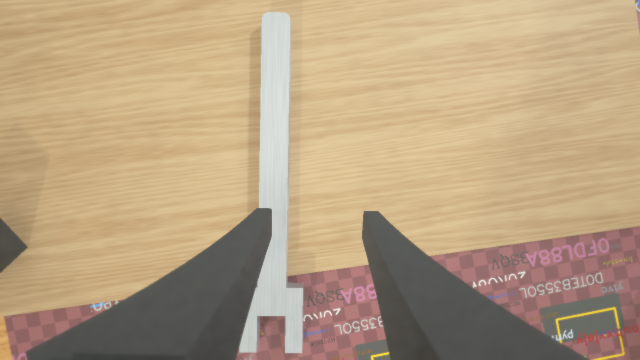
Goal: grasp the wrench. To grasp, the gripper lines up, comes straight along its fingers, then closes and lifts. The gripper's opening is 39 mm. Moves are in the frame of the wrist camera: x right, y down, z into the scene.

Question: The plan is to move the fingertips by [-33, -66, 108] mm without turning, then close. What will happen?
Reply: The fingers miss it, and close on air.
